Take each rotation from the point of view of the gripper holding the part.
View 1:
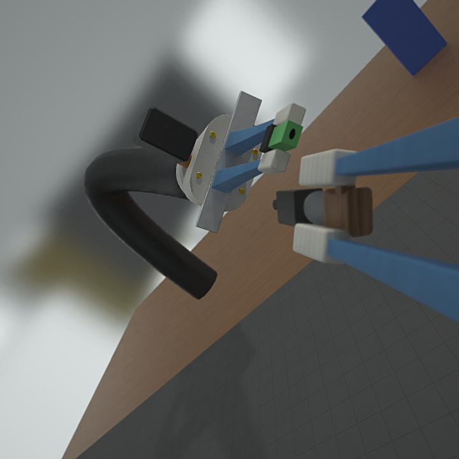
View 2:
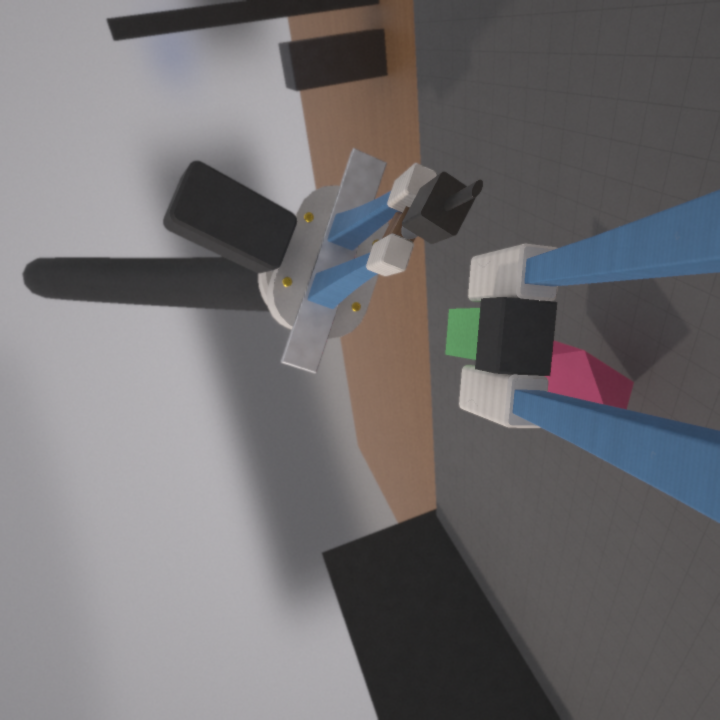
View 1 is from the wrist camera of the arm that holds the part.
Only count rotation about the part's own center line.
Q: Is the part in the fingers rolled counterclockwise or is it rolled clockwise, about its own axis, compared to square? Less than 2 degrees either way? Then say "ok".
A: Counterclockwise
